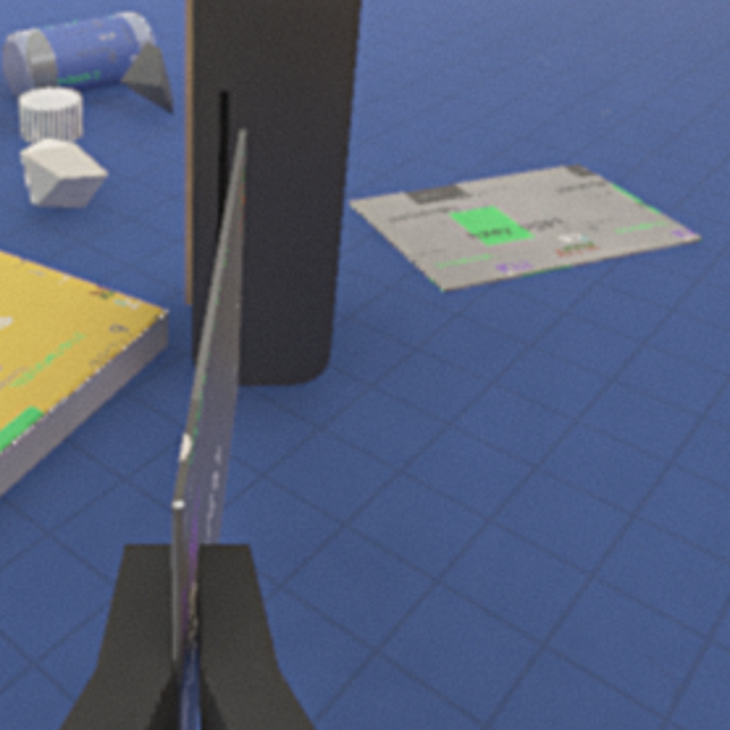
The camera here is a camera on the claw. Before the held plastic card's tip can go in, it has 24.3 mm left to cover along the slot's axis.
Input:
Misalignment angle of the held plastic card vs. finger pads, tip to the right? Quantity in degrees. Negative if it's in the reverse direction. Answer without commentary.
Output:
6.9
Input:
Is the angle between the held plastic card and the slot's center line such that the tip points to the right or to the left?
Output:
Right
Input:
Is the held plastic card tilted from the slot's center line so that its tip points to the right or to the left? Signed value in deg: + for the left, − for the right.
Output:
-6.9
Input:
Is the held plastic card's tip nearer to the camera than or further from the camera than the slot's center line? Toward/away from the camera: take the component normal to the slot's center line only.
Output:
Nearer
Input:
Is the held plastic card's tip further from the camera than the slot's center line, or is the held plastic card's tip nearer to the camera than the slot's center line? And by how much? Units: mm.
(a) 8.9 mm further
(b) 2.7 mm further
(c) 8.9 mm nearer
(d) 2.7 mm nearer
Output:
d
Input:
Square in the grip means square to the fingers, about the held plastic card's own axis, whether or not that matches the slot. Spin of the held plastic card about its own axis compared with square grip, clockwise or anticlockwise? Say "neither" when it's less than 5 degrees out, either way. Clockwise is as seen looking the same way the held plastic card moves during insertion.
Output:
neither
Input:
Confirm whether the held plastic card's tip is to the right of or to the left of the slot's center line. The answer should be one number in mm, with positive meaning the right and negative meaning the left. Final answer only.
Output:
2.5
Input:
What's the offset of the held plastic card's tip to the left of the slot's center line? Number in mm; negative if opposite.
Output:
-2.5
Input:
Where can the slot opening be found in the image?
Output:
[222, 218]
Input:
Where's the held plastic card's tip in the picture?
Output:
[239, 267]
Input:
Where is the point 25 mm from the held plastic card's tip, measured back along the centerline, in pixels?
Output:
[227, 349]
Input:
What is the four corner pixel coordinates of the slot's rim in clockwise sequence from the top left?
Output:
[219, 92], [230, 92], [224, 329], [215, 329]
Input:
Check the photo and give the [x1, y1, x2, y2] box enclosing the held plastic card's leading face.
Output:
[233, 136, 245, 381]
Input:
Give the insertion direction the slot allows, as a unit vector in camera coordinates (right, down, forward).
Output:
[0.00, -0.49, 0.87]
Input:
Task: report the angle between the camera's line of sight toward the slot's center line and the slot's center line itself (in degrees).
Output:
28.0
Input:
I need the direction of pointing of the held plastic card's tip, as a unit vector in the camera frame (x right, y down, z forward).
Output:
[0.12, -0.49, 0.86]
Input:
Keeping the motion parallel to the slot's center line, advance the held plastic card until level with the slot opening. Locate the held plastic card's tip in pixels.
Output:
[233, 206]
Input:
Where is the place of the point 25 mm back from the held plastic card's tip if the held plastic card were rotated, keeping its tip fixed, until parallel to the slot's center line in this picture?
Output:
[246, 349]
